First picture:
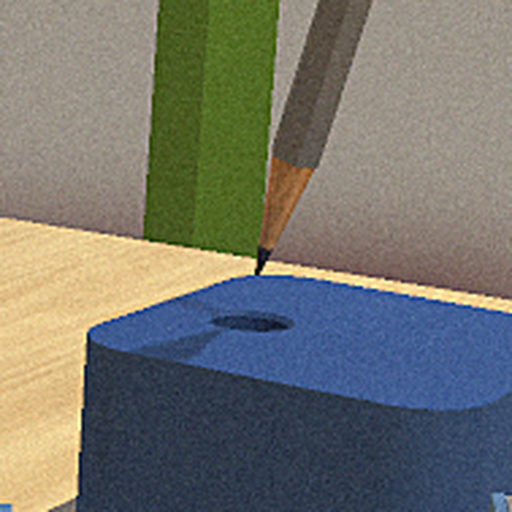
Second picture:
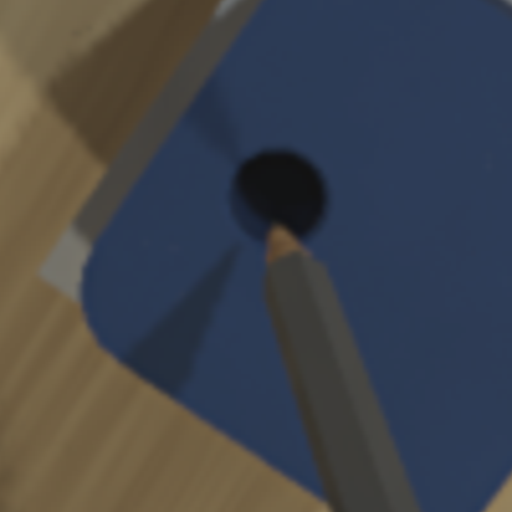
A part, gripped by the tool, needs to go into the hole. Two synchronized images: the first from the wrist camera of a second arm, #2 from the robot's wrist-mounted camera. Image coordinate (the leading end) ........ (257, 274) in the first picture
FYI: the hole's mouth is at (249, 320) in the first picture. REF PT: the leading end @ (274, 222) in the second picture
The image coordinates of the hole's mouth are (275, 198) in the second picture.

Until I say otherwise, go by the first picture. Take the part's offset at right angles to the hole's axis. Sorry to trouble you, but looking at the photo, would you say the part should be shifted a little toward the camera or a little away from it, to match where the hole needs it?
away
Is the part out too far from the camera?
No
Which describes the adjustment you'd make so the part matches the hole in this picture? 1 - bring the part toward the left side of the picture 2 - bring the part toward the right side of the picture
1
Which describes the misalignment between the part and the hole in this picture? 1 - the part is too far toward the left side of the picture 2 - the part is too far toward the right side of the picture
2
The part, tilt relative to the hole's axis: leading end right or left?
Left
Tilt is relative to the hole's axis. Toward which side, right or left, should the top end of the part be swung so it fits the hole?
left
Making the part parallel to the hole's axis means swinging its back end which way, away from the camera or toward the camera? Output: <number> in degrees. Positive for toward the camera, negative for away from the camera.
-7.8
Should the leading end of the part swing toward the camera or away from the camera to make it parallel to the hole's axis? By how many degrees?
Toward, 7.8 degrees
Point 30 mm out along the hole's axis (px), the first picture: (264, 120)
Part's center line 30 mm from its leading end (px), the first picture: (317, 85)
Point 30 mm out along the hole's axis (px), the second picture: (255, 248)
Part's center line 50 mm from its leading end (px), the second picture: (334, 397)
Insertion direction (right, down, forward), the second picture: [-0.01, -0.25, 0.97]
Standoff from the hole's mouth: 7 mm
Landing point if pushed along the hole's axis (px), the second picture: (278, 211)
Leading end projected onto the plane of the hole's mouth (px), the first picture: (253, 323)
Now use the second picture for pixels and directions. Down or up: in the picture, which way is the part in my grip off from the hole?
down
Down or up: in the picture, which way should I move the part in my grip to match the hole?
up
